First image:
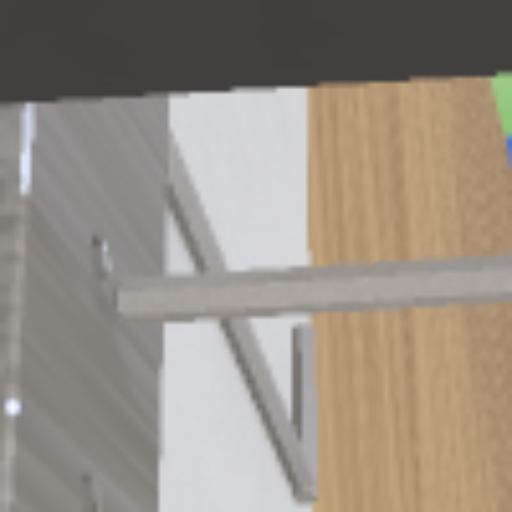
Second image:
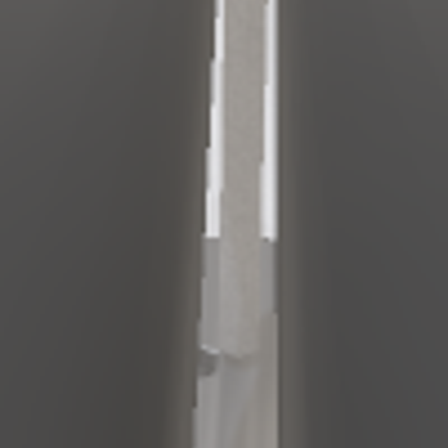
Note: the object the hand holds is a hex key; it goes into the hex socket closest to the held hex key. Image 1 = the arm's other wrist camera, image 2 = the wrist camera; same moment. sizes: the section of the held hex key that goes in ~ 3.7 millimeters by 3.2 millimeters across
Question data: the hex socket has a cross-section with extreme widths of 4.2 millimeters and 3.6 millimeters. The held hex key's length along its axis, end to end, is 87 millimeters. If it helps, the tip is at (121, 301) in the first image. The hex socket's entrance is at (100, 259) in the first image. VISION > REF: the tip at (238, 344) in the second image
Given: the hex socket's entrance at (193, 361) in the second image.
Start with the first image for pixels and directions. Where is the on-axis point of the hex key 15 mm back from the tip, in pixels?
(318, 289)
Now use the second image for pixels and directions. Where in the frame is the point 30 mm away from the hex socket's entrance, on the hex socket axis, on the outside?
(190, 34)
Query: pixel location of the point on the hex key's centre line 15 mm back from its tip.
(241, 185)
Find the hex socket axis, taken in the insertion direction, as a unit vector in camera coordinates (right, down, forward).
[0.00, 0.93, 0.37]
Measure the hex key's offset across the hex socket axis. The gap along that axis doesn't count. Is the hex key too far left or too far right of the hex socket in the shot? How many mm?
Right, 3.6 mm
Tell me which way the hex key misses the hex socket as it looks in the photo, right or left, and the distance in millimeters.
Right, 3.6 millimeters
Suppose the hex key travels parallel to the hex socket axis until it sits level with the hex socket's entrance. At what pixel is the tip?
(238, 360)
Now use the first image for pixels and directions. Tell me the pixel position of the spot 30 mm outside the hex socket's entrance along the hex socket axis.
(490, 229)
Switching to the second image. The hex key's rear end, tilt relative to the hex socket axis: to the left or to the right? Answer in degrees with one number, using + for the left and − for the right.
-1
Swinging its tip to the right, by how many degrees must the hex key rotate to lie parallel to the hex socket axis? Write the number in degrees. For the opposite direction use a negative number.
1
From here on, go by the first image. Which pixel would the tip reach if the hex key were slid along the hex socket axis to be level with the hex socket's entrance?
(100, 303)
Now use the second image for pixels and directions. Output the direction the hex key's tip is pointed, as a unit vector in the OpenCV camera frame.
[-0.01, 0.93, 0.36]
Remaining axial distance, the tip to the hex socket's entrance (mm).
1.6 mm
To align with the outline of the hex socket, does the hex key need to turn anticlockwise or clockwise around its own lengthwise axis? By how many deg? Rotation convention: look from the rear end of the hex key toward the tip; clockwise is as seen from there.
Unclear from this view: probably between 15° clockwise and 18° anticlockwise. A closer look or another angle would help.
